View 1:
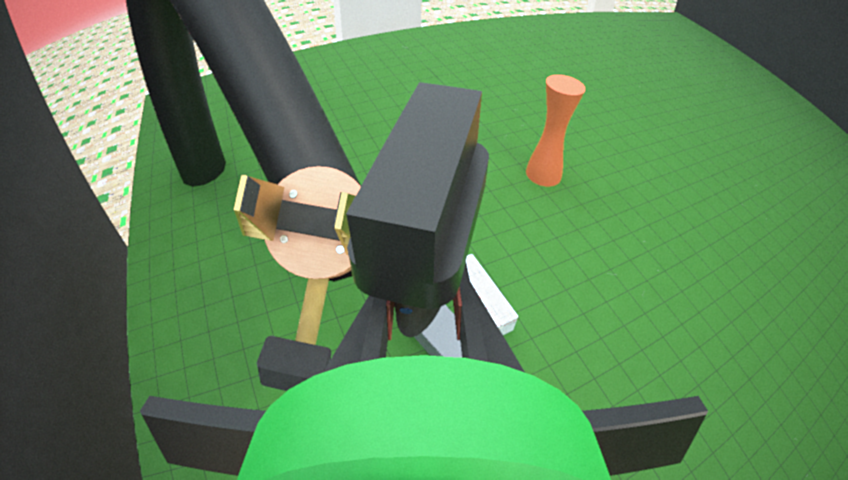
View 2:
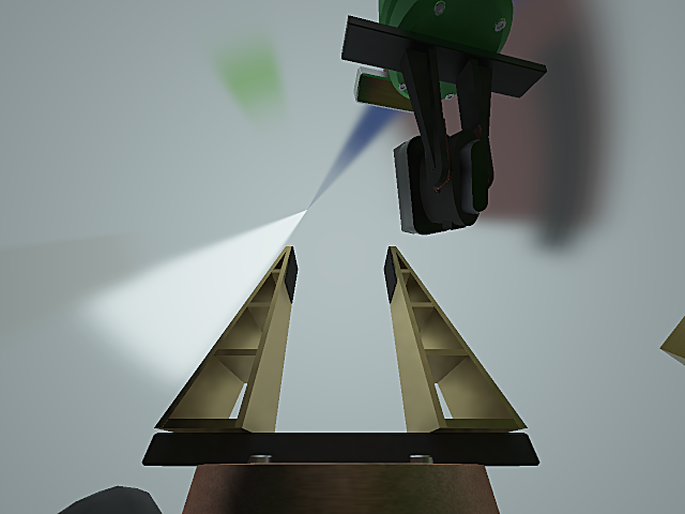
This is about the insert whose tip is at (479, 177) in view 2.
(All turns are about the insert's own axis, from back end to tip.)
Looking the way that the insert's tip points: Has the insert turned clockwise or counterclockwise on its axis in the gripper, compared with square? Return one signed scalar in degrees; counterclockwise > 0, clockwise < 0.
-15
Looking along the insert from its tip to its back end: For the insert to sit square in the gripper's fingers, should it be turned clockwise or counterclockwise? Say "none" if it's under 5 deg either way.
Clockwise
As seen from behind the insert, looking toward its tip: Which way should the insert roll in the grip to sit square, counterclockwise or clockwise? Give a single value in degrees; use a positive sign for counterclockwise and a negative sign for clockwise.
15
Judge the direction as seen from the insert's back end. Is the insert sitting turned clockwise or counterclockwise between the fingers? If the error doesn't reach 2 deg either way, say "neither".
Clockwise
